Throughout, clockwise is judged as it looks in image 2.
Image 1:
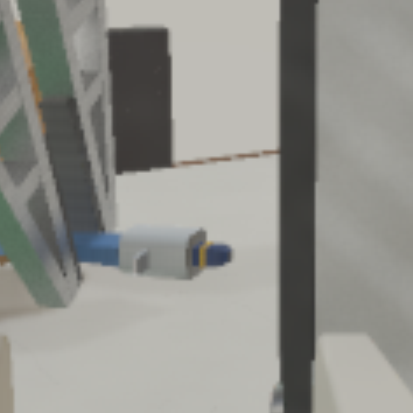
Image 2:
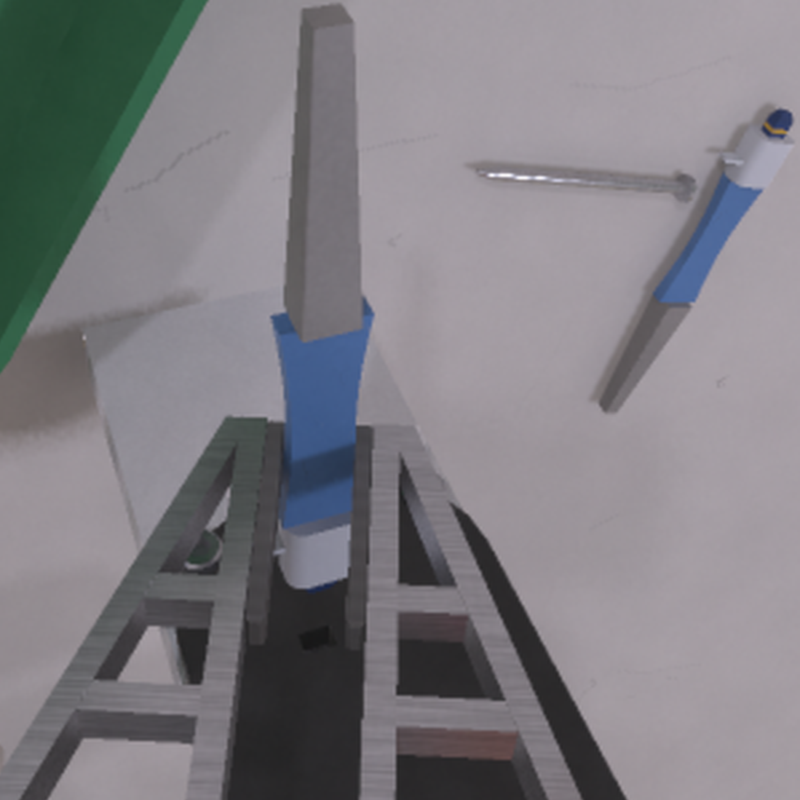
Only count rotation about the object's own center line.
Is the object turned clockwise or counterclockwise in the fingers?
counterclockwise
